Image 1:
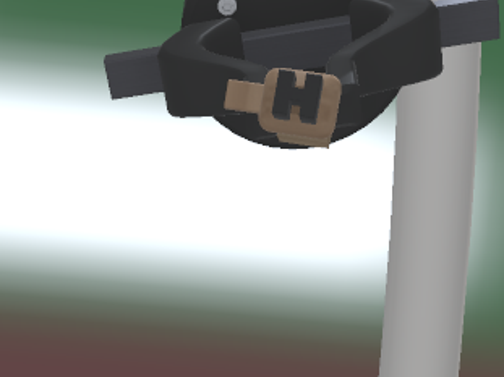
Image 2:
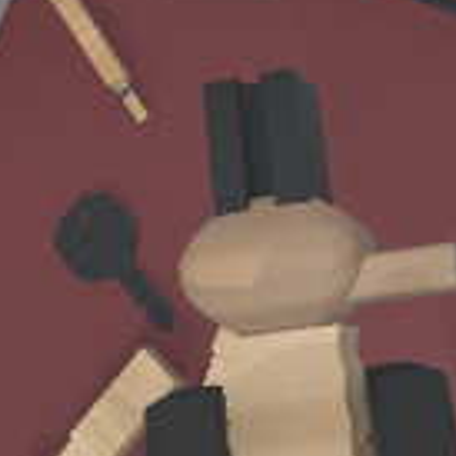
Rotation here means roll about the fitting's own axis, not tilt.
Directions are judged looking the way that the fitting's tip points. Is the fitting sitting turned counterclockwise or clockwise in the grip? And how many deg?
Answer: 17° counterclockwise
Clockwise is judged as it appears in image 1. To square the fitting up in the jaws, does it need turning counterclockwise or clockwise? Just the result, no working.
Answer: Counterclockwise
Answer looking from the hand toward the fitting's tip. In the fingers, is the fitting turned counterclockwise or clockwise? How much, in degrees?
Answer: 17° counterclockwise
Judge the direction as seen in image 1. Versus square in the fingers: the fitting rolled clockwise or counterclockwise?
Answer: Clockwise
